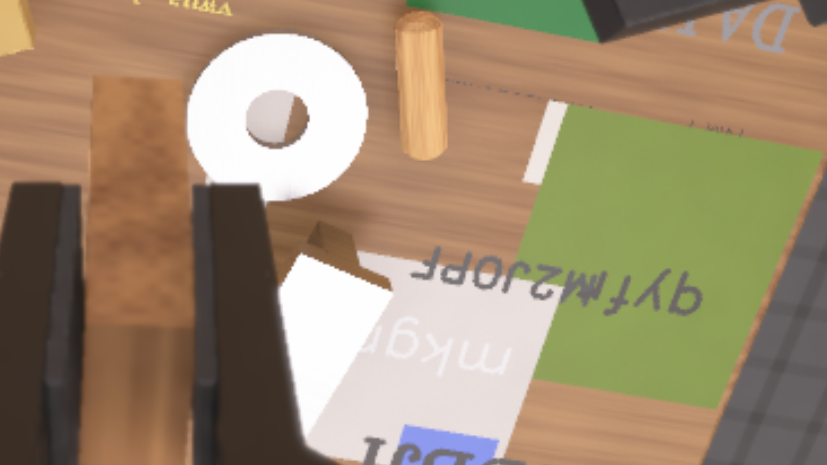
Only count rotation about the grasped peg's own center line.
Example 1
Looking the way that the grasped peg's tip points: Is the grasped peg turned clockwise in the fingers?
Yes
